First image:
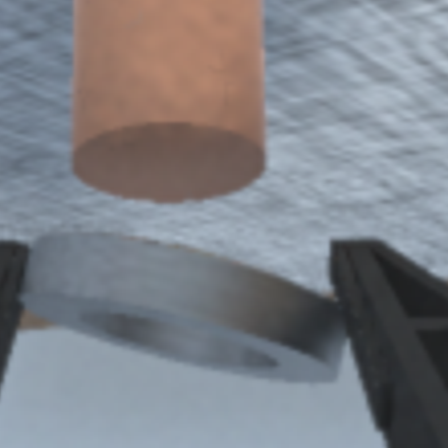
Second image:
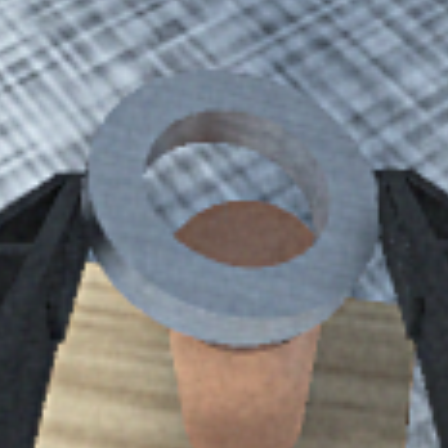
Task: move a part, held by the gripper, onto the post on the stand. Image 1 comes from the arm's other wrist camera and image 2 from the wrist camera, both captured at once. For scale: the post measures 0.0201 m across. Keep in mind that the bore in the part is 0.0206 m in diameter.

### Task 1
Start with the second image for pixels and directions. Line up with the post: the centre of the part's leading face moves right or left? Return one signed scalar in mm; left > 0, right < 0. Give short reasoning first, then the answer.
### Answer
Leading end at [225, 216], post at [244, 274]
Gap along the axis ≈ 12.0 mm
Pushed straight on, it lands at [226, 260]
Its miss has a component of 17.8 px left
Scale that way ≈ 8.34 px/mm
Offset = 17.8 / 8.34 = 2.1 mm
Final answer: -2.1
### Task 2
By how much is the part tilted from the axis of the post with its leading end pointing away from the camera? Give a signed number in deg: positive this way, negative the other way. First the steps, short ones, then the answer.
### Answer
Leading end at [225, 216]
10 mm back along its center line: [247, 163]
If it were straight, that would be at [224, 172]
The difference has a component of 11.2 px away from the camera
At about 8.46 px/mm, that's 11.2 / 8.46 = 1.3 mm
Its back end leans asin(1.3 / 10) = 7° that way, so its leading end points toward the camera
Final answer: -7
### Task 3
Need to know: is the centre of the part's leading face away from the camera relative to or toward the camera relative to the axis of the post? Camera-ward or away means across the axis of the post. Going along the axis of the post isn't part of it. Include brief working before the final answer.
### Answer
The second image: leading end at [225, 216], post at [244, 274]
The first image: leading end at [191, 282], post at [168, 165]
Let g be the gap along the axis, d the offset away from the second image's camera, and s the offset to the right in the second image
s ≈ -2.1 mm
In the second image it looks 6.4 mm out along the axis: 0.4 g + 0.92 d + 0.02 s = 6.4
In the first image it looks 11.7 mm out along the axis: 0.91 g + 0.41 d = 11.7
Solving: g = 12.1 mm, d = 1.8 mm
Final answer: Away
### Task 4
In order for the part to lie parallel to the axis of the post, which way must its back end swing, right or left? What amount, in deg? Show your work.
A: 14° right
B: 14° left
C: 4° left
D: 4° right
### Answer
Leading end at [225, 216]
10 mm back along its center line: [247, 163]
If it were straight, that would be at [224, 172]
The difference has a component of 23.7 px right
At about 9.67 px/mm, that's 23.7 / 9.67 = 2.5 mm
Its back end leans asin(2.5 / 10) = 14° that way, so its leading end points left
Final answer: B
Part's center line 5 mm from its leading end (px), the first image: [179, 330]
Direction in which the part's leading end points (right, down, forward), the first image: [0.24, -0.95, 0.21]
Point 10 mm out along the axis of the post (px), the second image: [244, 238]
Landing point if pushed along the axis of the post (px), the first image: [189, 172]
